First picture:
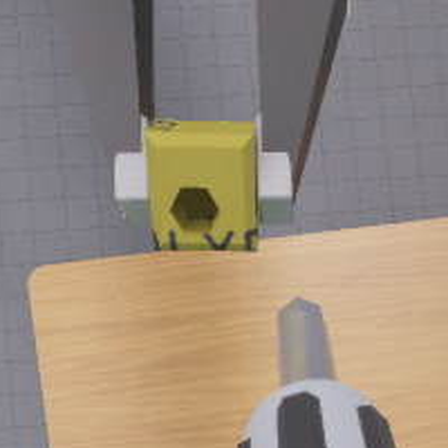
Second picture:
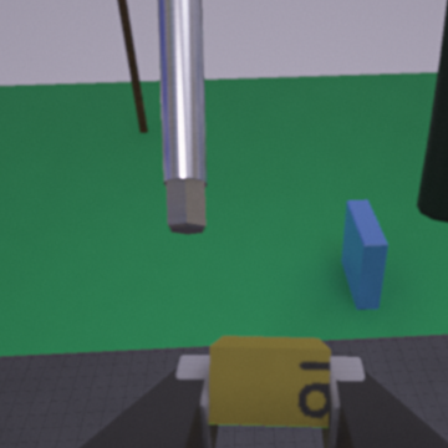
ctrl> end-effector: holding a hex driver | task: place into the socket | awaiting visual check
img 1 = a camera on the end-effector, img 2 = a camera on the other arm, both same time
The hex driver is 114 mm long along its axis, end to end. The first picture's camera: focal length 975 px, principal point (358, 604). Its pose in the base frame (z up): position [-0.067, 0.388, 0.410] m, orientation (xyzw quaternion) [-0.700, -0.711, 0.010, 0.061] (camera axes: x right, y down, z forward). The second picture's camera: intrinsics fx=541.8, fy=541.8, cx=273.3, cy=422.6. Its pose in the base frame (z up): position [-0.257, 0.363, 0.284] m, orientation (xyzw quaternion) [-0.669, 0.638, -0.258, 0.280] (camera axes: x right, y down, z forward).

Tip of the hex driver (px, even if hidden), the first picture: (300, 320)
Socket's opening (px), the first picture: (195, 210)
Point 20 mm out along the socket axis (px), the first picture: (185, 237)
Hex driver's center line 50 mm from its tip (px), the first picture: (312, 417)
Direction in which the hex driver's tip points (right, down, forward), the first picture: [-0.09, -0.54, 0.84]
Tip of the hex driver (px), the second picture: (187, 230)
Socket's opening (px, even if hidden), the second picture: (279, 342)
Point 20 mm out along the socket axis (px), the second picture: (281, 241)
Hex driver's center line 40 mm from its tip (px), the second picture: (181, 39)
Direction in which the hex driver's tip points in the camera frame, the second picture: [0.01, 0.99, 0.12]
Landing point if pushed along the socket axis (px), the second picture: (185, 344)
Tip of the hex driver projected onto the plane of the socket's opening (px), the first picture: (301, 279)
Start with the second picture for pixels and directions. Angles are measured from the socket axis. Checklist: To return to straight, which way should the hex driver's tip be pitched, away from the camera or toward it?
The tip should be pitched 3° toward the camera.
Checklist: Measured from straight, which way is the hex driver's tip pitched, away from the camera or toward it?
The tip is pitched 3° away from the camera.
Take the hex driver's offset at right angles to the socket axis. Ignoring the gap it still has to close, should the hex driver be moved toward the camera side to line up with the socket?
Yes
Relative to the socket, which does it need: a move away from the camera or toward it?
toward
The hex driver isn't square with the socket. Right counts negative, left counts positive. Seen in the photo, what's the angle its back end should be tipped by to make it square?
-2°
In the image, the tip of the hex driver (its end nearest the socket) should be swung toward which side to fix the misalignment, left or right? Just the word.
left
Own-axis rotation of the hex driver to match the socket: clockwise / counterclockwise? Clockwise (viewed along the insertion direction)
Counterclockwise
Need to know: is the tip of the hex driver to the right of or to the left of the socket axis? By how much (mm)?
Left, 20 mm
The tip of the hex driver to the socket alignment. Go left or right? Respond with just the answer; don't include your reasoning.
Right
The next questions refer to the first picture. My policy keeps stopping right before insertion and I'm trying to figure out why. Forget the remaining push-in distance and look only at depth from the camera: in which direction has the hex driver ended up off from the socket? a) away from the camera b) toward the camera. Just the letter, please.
a
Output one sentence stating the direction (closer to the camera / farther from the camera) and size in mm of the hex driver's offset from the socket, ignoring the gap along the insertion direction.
The hex driver is 9 mm farther from the camera.
